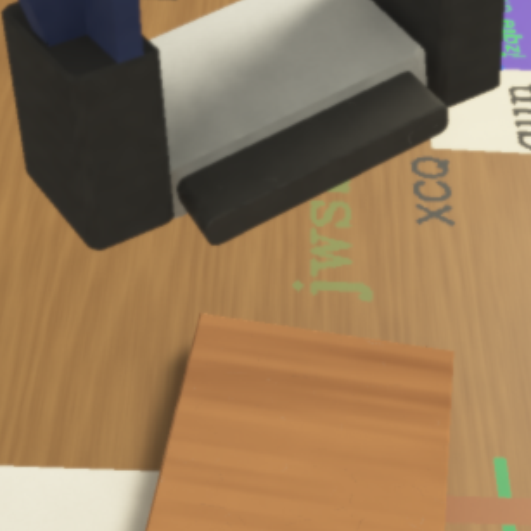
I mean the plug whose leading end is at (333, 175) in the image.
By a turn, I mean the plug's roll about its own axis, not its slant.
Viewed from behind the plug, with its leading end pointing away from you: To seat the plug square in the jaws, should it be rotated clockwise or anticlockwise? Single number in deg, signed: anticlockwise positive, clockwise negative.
10

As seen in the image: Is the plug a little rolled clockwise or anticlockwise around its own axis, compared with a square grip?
Anticlockwise

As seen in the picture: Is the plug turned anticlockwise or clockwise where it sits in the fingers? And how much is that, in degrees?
10° anticlockwise

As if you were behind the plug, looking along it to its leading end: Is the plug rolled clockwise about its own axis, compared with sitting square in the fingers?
Yes
